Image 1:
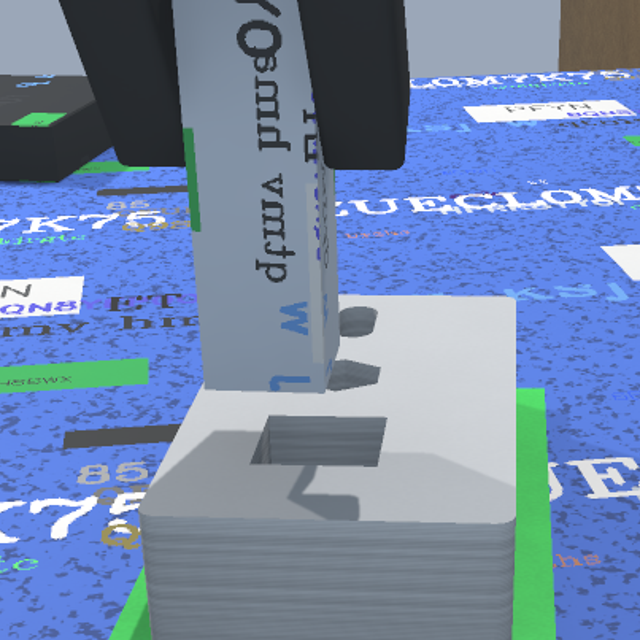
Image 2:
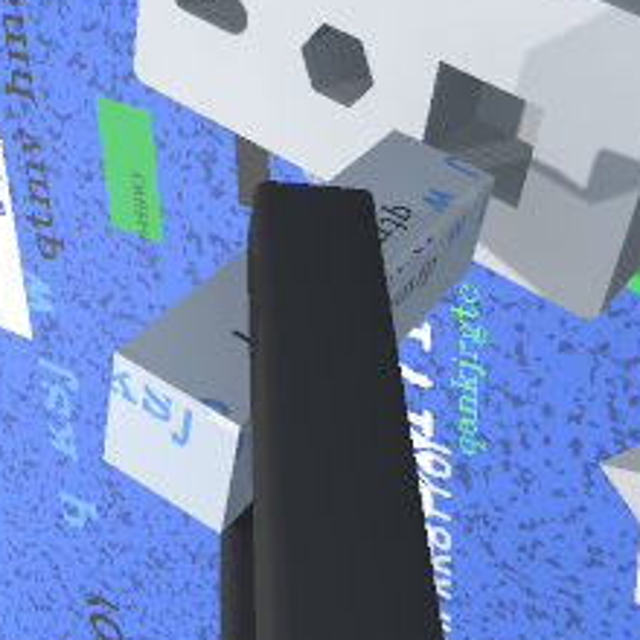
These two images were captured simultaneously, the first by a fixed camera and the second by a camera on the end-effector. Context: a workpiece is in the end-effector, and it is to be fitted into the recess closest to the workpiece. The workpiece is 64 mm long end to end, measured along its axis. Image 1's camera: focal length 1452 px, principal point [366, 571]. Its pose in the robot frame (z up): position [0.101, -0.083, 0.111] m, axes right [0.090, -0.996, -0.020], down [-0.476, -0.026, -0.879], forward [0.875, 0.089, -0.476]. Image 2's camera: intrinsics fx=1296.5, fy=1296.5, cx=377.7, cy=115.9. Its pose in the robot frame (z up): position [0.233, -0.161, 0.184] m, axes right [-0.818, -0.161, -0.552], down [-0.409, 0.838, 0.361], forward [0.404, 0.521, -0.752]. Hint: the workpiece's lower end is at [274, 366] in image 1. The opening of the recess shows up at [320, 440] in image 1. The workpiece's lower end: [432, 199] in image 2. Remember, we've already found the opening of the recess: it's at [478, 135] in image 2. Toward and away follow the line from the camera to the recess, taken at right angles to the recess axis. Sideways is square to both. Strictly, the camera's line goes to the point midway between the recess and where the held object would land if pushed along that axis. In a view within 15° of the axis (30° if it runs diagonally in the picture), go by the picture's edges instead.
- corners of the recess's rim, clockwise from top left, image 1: [268, 415], [387, 417], [377, 466], [249, 464]

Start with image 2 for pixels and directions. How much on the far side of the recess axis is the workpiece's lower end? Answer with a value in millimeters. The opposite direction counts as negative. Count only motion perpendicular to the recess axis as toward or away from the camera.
5

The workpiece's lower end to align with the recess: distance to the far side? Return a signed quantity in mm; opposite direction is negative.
-5
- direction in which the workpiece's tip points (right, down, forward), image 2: [0.50, -0.38, 0.78]
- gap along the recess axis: 12 mm

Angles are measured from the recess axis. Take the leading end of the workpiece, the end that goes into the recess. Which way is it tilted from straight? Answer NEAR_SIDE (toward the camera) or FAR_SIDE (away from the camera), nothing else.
FAR_SIDE

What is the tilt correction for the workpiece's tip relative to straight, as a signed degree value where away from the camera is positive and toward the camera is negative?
-2°

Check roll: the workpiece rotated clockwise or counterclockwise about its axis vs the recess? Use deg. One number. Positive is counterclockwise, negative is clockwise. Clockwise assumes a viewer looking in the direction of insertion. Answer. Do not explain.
-1
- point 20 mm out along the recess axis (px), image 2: [409, 187]
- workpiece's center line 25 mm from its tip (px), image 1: [264, 198]
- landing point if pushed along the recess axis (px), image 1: [278, 439]
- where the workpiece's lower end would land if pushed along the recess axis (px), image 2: [470, 169]
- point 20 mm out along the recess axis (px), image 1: [316, 311]
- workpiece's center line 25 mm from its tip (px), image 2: [347, 278]

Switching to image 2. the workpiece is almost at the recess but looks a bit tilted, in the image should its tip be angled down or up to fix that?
its tip should be angled down.
